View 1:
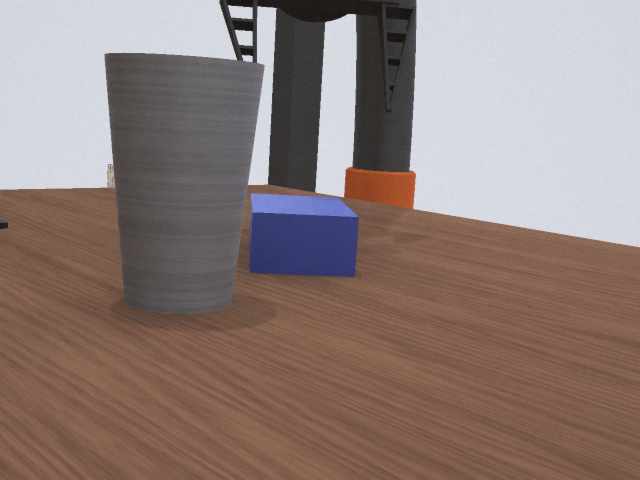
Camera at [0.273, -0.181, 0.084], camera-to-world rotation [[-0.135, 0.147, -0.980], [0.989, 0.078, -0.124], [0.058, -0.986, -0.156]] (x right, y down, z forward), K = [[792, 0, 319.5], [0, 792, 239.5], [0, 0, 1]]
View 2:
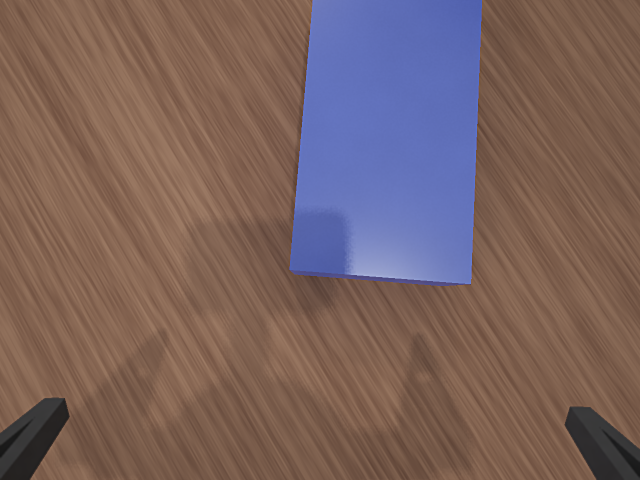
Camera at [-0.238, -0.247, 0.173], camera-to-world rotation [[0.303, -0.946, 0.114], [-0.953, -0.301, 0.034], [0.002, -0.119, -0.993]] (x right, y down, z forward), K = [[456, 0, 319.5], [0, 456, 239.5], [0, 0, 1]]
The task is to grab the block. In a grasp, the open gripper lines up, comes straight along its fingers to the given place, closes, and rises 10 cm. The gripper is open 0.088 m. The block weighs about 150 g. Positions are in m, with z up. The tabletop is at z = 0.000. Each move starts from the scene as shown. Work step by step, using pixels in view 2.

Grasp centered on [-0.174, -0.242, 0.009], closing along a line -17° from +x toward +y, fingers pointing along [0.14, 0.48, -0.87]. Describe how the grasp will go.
Open fingertips: [292, 221] and [423, 34]
Their height above the table: 0.009 m
Way in: a finger hits the block at [480, 15].
Answer: A finger hits the block on the way in.

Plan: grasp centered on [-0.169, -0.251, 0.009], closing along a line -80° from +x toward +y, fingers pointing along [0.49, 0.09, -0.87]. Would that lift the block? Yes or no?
Open fingertips: [270, 106] and [504, 136]
Their height above the table: 0.009 m
Way in: clear.
The fingers overlap it by 0.028 m from their tips.
Width at the pads: 0.056 m
Once gripped, the pads press on it head-on.
Weight: about 150 g
Center of mass: [382, 145]
The pads can hold that.
Answer: Yes
